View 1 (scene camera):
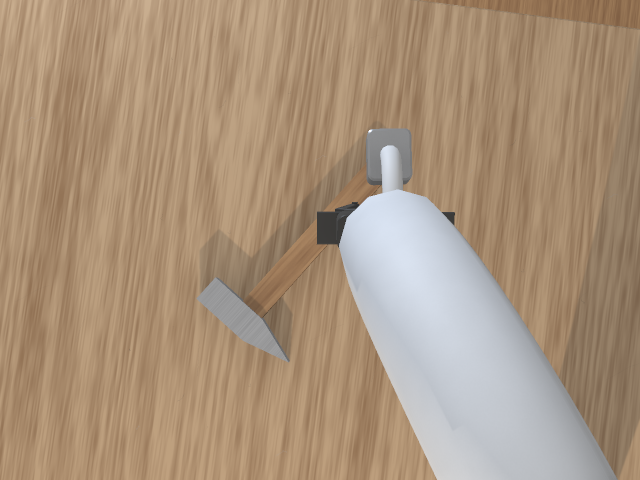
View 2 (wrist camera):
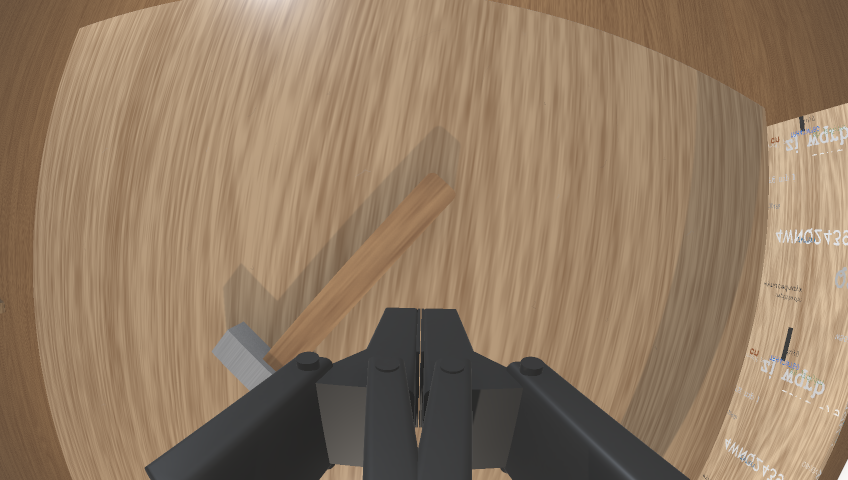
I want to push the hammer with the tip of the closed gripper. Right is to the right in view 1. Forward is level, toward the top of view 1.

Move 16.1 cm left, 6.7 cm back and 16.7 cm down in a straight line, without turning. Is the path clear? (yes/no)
no
